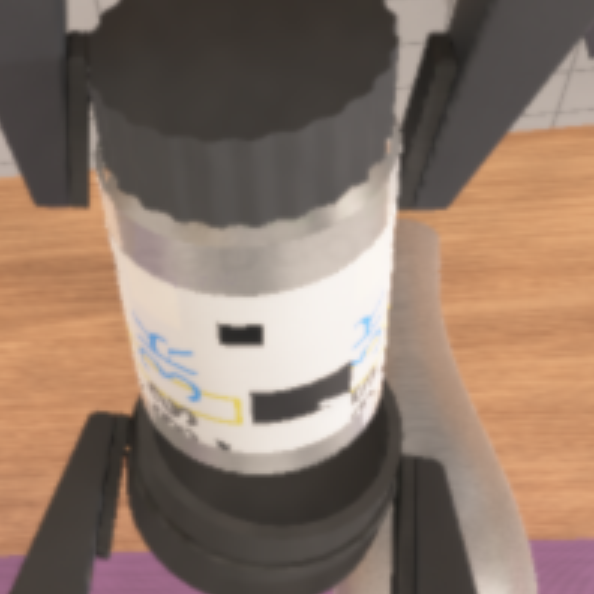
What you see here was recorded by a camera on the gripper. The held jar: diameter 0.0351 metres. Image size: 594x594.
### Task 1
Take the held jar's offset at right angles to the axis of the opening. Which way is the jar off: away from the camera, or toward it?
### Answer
toward
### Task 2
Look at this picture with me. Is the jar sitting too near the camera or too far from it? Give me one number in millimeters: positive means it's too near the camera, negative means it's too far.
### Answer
+1.6 mm
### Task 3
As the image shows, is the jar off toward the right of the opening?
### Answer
No
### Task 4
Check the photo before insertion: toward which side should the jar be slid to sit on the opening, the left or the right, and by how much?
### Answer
The right, 2.7 mm
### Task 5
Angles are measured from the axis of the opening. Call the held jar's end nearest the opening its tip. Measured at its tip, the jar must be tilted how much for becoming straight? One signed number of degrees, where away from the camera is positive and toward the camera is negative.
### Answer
+2°
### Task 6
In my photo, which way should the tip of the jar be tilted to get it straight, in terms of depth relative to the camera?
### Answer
Away from the camera
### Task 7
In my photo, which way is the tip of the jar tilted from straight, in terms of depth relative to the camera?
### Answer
Toward the camera
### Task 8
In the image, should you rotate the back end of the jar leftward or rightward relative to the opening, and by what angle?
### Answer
Rightward, 9°
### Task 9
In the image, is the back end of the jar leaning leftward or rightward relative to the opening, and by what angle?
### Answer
Leftward, 9°
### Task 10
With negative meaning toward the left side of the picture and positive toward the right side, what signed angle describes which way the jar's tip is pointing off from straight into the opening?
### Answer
+9°
